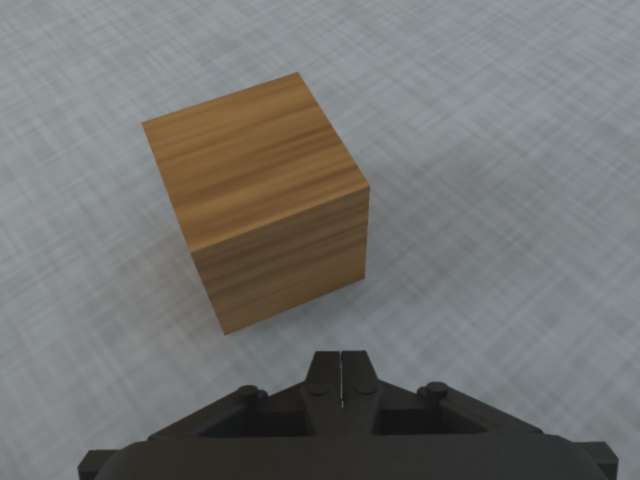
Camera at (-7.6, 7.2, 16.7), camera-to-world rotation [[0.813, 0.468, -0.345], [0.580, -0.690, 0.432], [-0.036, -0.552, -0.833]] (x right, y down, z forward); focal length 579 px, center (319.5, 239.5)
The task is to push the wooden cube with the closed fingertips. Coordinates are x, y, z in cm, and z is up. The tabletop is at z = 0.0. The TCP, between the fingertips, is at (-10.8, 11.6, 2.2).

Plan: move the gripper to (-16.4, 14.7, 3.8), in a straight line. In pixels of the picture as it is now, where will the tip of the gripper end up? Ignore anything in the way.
(242, 168)

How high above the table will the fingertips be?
3.8 cm

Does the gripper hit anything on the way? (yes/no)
yes

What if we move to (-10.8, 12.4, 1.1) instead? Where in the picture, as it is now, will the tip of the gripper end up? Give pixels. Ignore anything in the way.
(357, 365)

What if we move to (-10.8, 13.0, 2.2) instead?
(369, 333)

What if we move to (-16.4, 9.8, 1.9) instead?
(141, 321)
